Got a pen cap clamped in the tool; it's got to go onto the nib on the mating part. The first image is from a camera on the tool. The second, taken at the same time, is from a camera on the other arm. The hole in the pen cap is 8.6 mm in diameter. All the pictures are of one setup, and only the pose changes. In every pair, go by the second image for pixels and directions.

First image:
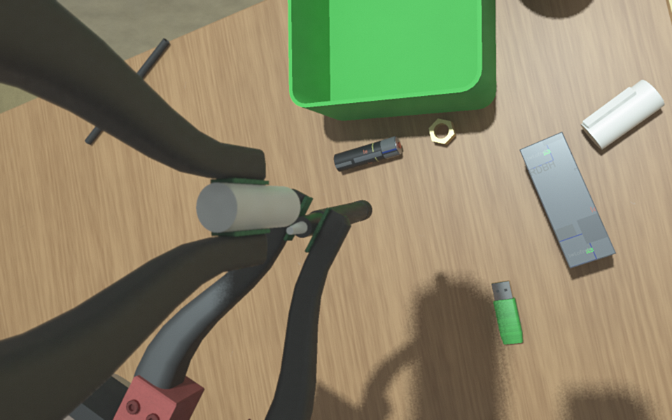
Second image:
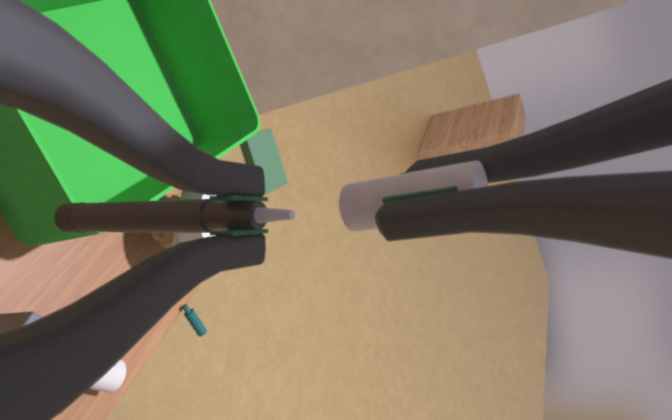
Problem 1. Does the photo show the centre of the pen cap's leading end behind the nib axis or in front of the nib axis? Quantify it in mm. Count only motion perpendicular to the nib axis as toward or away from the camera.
behind, 8 mm
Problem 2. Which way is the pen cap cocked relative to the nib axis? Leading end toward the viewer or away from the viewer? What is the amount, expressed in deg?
toward, 0.4°
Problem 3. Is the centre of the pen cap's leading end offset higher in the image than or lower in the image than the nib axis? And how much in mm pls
higher, 1 mm
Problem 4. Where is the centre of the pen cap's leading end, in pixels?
[350, 207]
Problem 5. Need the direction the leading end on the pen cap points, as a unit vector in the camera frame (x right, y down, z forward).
[-0.85, 0.13, 0.50]

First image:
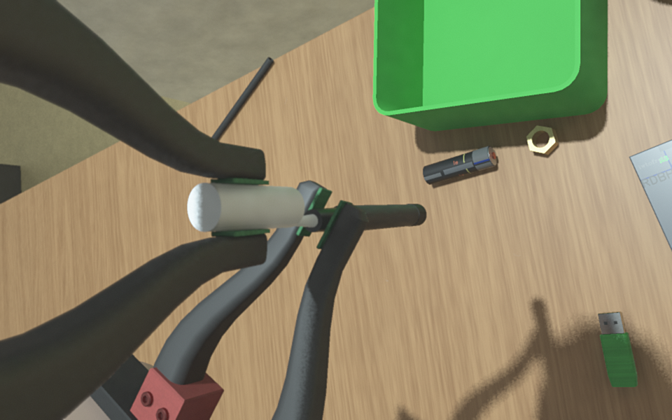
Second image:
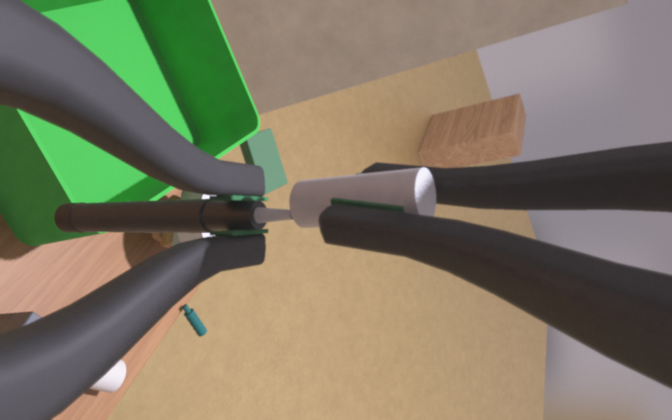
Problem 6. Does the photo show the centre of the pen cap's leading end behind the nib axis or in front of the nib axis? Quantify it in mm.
behind, 3 mm
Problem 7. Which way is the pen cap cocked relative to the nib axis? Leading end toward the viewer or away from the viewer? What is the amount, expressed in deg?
away, 0.5°
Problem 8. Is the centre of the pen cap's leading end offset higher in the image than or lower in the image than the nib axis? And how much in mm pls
higher, 2 mm
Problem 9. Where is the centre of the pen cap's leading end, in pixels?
[302, 204]
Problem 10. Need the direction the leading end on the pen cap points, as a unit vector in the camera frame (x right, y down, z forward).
[-0.85, 0.05, 0.52]

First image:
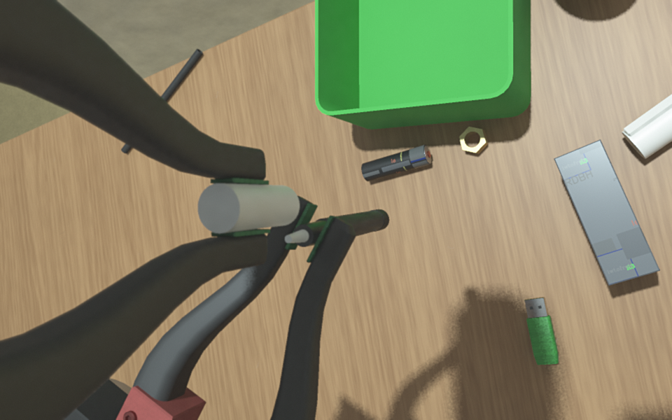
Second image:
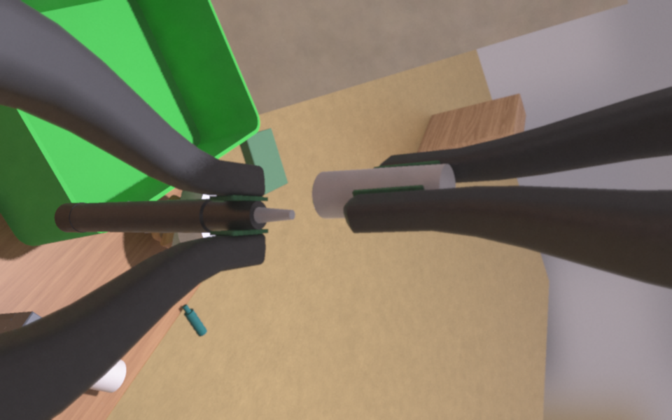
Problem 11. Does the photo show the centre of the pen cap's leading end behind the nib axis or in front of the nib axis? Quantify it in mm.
behind, 8 mm
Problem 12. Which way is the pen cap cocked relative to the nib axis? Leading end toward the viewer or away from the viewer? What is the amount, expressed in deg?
toward, 1.2°
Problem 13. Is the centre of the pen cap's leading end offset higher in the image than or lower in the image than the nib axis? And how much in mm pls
higher, 4 mm
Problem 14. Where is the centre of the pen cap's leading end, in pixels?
[323, 195]
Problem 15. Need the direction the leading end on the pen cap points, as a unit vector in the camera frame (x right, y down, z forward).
[-0.87, 0.02, 0.50]

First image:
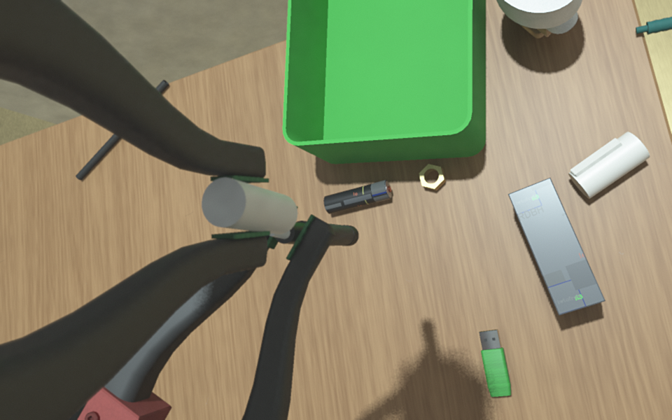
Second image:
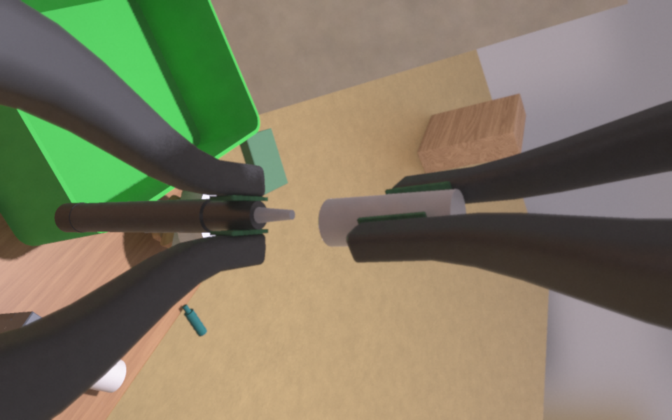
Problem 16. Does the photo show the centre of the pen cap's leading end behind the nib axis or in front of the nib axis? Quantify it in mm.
behind, 6 mm
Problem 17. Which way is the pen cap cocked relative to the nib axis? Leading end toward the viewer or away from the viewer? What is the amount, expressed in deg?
toward, 1.2°
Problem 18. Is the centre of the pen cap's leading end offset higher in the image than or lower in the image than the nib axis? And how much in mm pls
lower, 2 mm
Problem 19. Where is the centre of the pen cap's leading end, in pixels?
[330, 222]
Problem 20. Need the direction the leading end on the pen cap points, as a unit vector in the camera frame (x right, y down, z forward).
[-0.87, 0.05, 0.49]
